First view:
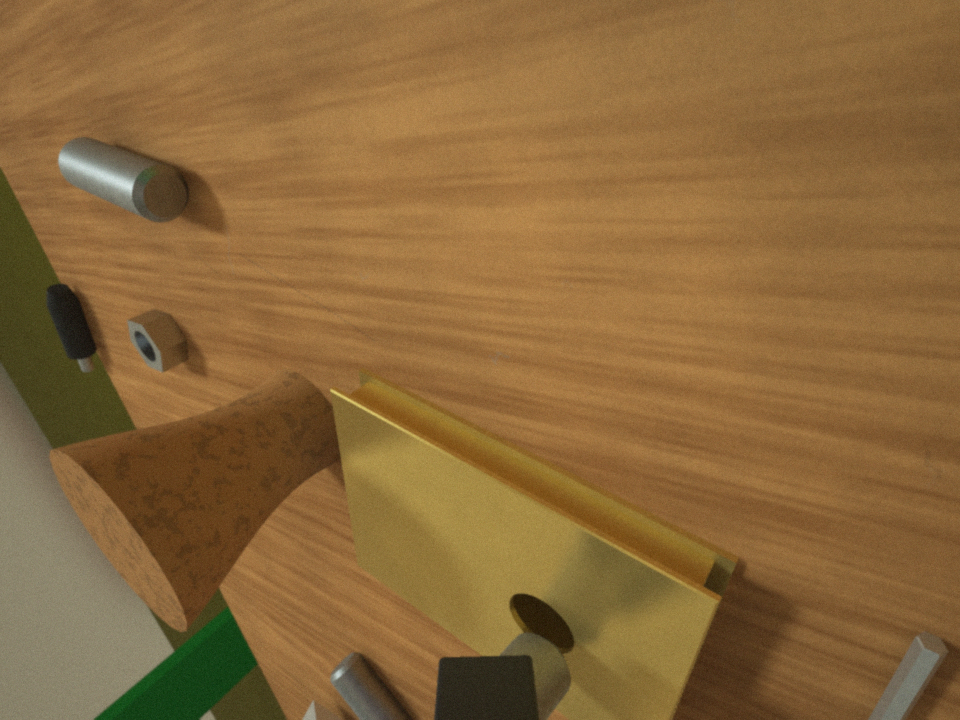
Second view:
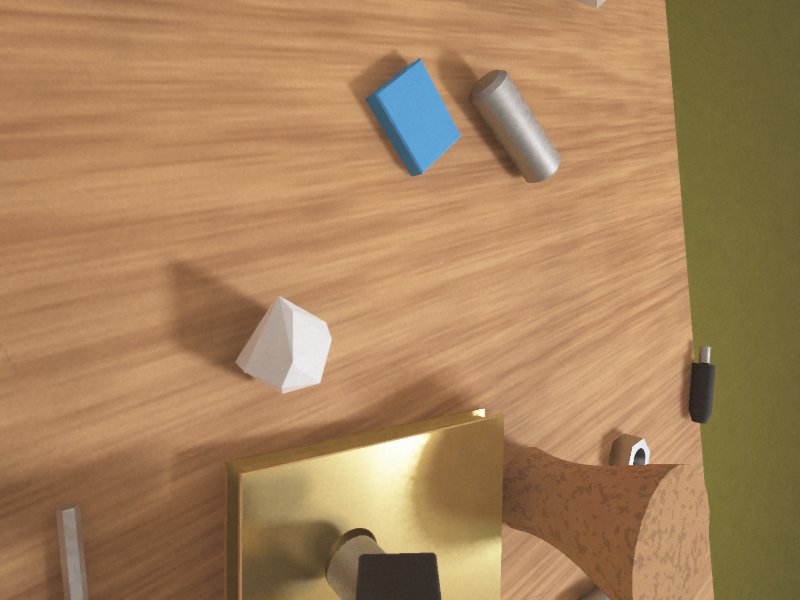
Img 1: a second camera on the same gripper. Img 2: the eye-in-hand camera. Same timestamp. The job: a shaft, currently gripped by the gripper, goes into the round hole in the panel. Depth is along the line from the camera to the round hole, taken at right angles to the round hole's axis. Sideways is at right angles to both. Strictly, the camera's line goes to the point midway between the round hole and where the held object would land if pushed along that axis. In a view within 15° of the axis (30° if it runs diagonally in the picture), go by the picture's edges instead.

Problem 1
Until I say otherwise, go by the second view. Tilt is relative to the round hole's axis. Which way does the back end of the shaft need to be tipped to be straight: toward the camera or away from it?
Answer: The back end needs to be tipped toward the camera.
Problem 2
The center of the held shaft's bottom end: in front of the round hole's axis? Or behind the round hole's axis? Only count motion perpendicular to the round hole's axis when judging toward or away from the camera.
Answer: In front
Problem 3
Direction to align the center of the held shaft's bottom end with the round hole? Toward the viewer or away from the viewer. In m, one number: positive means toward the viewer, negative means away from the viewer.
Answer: -0.006
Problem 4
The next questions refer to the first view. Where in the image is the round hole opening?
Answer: (540, 623)
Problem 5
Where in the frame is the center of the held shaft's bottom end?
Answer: (545, 659)
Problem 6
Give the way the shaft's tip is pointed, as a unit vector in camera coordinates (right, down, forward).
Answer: [0.60, -0.25, 0.76]
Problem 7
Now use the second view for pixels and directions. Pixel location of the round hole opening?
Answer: (352, 559)
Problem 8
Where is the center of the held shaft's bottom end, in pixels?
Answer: (348, 558)
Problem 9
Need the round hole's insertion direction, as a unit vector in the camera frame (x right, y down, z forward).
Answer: [-0.61, -0.03, 0.79]
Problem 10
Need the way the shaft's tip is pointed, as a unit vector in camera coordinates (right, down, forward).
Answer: [-0.63, -0.23, 0.74]
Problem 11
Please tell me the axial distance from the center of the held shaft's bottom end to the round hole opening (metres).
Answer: 0.004
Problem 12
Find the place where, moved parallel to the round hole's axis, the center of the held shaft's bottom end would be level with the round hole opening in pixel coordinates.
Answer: (339, 550)
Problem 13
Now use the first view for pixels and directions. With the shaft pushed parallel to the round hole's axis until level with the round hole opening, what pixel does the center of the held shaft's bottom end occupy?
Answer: (555, 643)
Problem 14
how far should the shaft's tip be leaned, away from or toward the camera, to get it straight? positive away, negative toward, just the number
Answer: -11°
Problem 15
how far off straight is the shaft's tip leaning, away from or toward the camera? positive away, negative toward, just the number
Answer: +11°
